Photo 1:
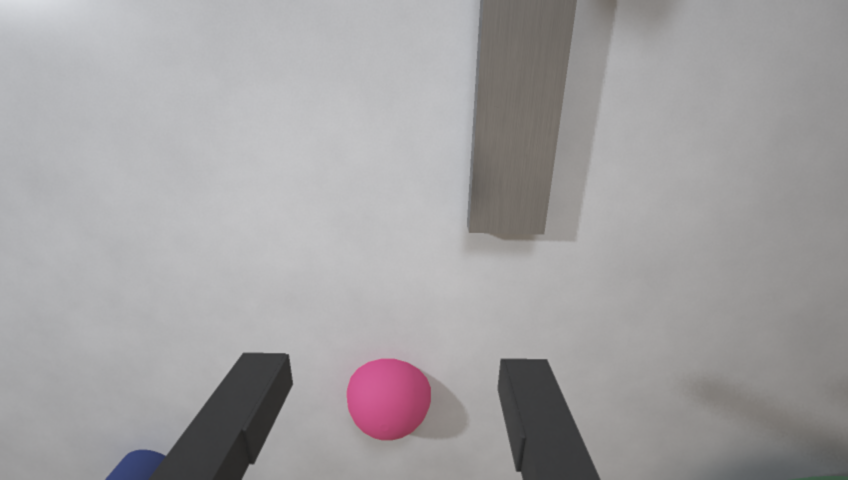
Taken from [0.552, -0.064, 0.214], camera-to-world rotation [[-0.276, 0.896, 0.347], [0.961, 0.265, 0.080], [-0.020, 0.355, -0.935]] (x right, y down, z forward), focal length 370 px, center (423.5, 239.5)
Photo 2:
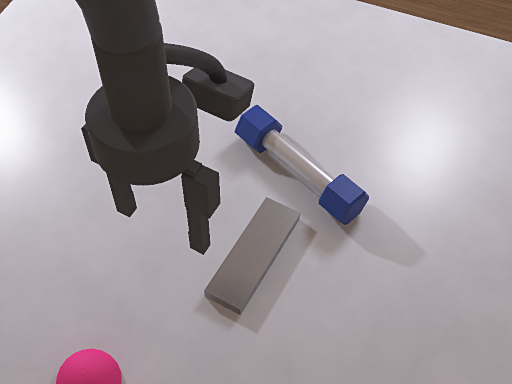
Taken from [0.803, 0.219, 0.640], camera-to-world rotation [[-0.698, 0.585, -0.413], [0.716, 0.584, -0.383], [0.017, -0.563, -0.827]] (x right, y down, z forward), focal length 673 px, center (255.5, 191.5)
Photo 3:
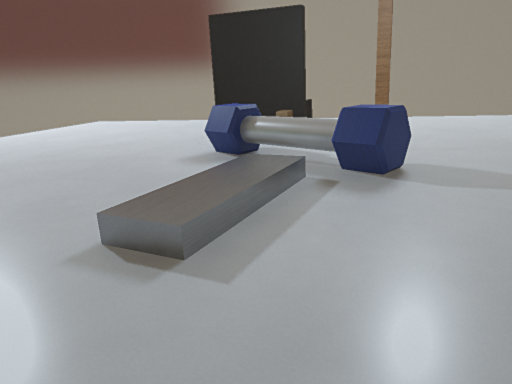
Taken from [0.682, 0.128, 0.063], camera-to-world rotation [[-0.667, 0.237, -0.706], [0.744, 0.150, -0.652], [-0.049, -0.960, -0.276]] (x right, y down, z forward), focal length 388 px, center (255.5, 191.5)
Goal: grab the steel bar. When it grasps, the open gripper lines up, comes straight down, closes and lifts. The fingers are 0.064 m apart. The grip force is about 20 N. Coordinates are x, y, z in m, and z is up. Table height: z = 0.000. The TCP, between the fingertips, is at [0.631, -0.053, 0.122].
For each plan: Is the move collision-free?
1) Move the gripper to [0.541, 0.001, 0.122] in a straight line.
Yes
